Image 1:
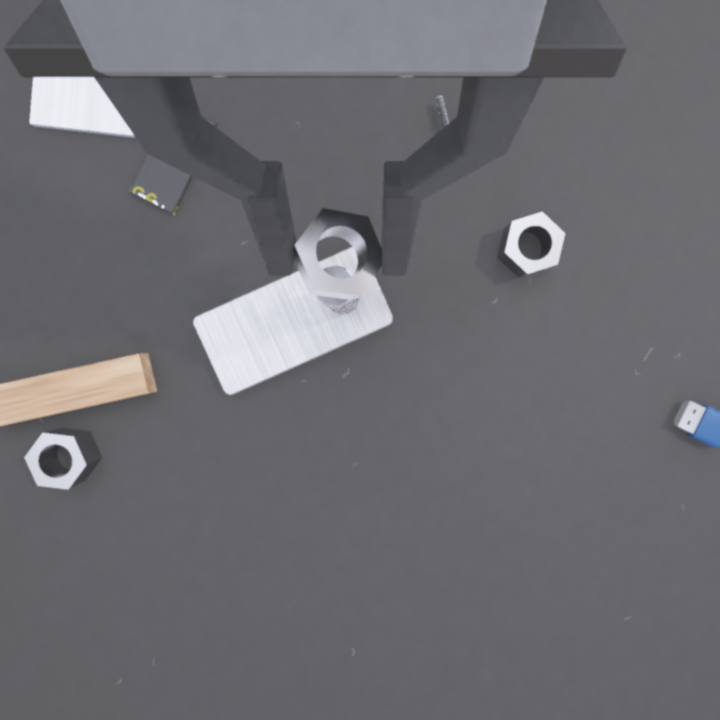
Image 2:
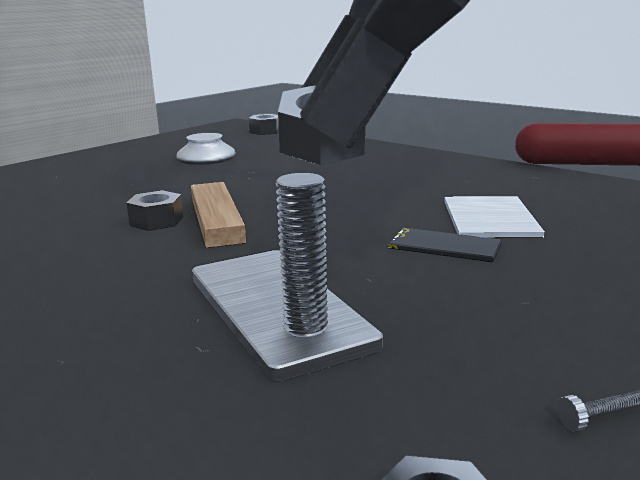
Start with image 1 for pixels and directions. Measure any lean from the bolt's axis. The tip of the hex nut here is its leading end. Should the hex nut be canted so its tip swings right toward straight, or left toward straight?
Right
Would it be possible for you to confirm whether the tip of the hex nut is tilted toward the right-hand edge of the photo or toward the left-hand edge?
It is tilted toward the left-hand edge.
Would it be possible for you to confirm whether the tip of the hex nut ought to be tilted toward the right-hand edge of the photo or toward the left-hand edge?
It ought to be tilted toward the right-hand edge.
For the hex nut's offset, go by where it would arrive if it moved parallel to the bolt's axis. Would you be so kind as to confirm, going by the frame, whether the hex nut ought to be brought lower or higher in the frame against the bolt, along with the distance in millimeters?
Lower, 7.5 mm
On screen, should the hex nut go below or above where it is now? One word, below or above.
below
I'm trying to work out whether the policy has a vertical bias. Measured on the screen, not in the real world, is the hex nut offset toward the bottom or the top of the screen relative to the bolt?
Top
